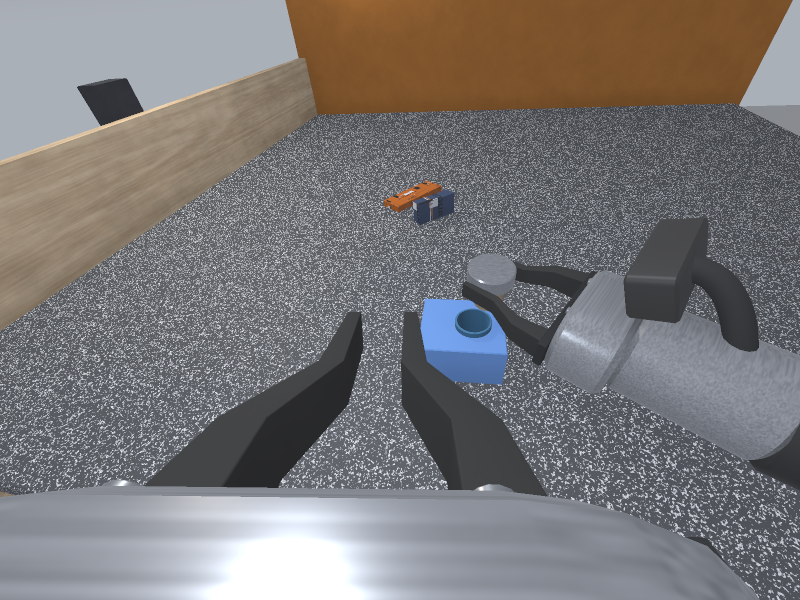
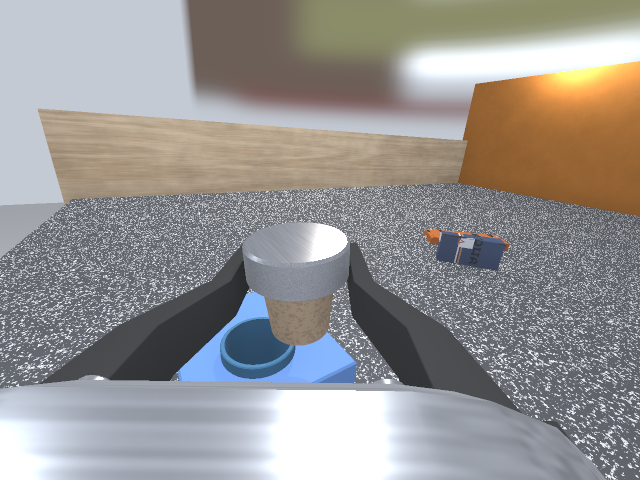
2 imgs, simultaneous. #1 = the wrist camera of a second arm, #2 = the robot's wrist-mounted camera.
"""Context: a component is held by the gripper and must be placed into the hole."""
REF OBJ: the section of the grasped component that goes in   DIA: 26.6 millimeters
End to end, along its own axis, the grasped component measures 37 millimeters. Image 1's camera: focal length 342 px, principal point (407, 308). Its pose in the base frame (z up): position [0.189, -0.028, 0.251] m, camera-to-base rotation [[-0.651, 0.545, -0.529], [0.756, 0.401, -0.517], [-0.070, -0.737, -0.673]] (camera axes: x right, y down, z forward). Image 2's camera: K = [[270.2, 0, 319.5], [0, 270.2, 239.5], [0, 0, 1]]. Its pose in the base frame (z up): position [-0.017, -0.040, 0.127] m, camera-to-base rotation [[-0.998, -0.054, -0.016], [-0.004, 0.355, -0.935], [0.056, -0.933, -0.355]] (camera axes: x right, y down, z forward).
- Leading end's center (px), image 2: (300, 324)
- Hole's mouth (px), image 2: (258, 339)

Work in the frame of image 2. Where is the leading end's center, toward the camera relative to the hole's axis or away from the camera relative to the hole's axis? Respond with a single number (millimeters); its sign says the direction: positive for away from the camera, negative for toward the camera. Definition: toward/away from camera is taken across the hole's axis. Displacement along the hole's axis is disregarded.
-4.4
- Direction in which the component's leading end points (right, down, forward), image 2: [0.00, 0.92, 0.40]
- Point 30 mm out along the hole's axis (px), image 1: (475, 293)

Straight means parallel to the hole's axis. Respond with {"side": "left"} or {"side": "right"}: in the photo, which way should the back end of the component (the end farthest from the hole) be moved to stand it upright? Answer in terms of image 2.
{"side": "right"}

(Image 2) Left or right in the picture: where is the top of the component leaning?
Left
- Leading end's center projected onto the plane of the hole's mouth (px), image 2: (299, 344)
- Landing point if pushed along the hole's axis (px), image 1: (486, 310)
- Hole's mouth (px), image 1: (473, 320)

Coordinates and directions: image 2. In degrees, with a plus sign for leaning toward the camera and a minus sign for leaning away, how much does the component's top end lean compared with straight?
+2°
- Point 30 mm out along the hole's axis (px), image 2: (256, 276)
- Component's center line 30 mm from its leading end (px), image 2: (297, 257)
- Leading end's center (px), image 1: (487, 301)
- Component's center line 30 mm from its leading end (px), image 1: (491, 274)
